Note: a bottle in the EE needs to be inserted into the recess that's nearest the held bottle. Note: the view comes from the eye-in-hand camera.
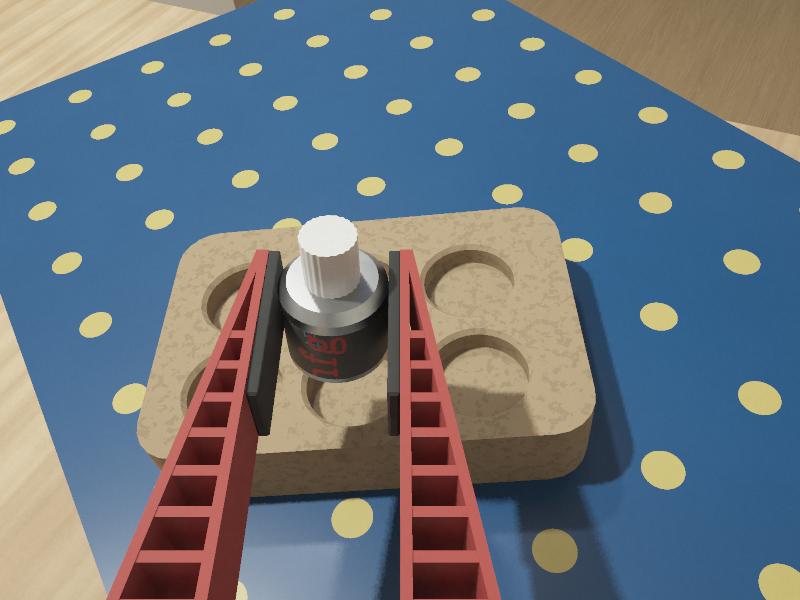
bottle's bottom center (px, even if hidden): (339, 346)
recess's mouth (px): (354, 380)
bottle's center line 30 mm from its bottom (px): (329, 254)
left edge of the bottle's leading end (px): (298, 355)
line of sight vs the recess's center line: 36°
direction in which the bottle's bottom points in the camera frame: [0.00, 0.65, 0.76]
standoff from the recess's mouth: 24 mm
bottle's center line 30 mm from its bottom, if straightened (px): (313, 255)
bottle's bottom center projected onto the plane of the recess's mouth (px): (355, 401)
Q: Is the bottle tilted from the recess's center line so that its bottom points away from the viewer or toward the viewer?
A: away
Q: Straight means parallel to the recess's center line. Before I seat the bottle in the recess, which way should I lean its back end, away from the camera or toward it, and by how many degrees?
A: Away from the camera, by 2 degrees.
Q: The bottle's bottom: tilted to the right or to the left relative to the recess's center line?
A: left
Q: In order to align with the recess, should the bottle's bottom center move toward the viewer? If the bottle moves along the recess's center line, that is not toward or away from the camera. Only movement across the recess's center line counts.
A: no
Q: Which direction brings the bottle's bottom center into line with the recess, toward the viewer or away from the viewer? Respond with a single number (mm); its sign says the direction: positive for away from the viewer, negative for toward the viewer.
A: +7
